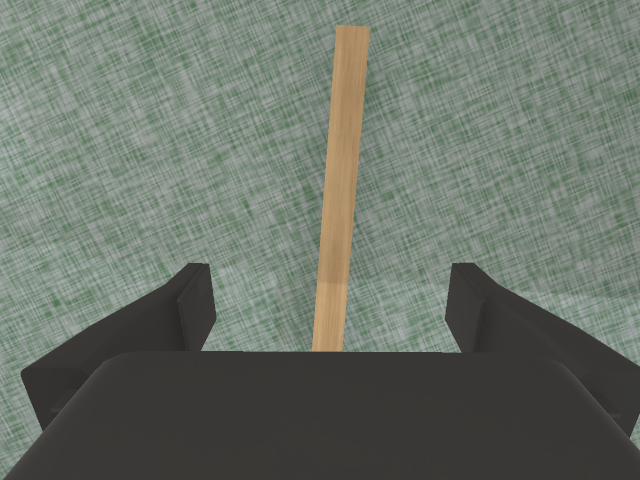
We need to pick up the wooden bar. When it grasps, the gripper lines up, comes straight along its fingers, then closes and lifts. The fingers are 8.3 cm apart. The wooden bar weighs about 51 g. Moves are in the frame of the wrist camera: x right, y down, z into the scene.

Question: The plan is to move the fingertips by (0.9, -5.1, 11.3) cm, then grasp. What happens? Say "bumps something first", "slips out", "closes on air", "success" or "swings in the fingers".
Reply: success

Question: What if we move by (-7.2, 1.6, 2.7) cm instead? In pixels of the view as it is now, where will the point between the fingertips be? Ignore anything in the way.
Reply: (158, 319)

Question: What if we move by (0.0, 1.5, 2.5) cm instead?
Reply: (328, 318)

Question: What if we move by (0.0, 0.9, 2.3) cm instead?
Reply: (328, 306)

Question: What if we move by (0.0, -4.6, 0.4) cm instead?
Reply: (329, 164)

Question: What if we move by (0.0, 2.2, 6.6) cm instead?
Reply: (326, 316)

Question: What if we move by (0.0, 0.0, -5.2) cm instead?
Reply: (334, 326)

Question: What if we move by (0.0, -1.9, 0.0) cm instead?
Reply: (329, 237)

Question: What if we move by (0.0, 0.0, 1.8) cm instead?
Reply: (328, 285)
